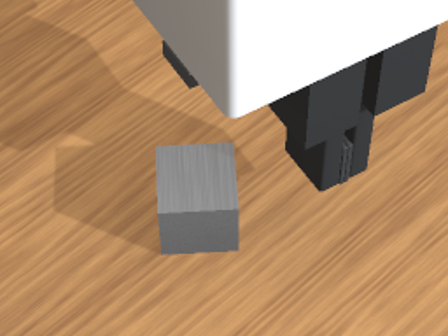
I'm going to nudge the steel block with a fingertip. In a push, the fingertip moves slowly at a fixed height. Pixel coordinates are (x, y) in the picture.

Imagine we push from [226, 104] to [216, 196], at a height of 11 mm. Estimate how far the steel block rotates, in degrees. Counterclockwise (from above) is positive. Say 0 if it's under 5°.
-49
